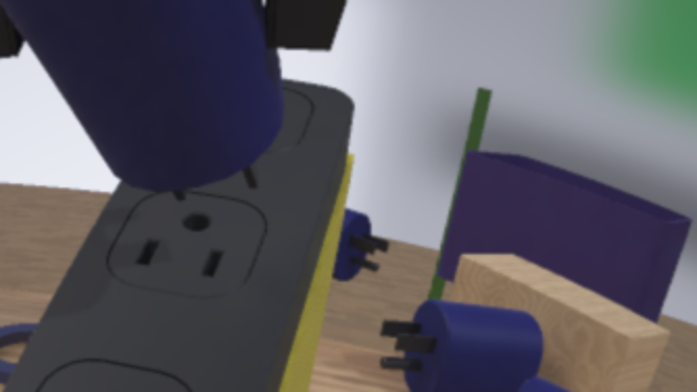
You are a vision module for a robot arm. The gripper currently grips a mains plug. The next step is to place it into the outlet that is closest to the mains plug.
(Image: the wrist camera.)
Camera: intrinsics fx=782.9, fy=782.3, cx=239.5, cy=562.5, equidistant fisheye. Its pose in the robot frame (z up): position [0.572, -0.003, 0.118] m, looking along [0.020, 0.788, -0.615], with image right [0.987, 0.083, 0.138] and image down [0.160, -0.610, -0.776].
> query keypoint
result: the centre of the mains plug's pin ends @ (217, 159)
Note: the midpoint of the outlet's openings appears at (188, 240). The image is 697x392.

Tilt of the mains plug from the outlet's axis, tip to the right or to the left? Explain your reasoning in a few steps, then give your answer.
Tip at (217, 159)
30 mm back along its center line: (165, 42)
If it were straight, that would be at (217, 10)
The difference has a component of 52.9 px to the left
At about 6.75 px/mm, that's 52.9 / 6.75 = 7.8 mm
Its back end leans asin(7.8 / 30) = 15° that way, so its tip points to the right
So: right
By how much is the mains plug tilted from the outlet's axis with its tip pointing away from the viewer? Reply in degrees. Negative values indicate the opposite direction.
14
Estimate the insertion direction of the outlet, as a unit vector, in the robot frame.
[0.06, 0.46, -0.89]
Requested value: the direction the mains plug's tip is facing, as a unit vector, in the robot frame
[0.27, 0.67, -0.69]
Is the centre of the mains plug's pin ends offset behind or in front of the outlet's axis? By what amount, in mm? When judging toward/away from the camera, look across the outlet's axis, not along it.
0.5 mm behind
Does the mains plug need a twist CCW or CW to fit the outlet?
It needs a 15° twist CW.
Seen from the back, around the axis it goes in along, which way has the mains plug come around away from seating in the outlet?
Counterclockwise
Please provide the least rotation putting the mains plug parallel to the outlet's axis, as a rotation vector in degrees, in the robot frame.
[-16, 12, 5]
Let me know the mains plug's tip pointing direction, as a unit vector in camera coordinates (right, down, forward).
[0.23, 0.17, 0.96]
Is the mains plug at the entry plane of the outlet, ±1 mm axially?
no
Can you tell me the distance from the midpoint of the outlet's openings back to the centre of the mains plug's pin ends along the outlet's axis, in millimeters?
19.0
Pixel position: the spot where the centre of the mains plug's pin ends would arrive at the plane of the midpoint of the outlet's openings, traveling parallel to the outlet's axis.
(216, 237)
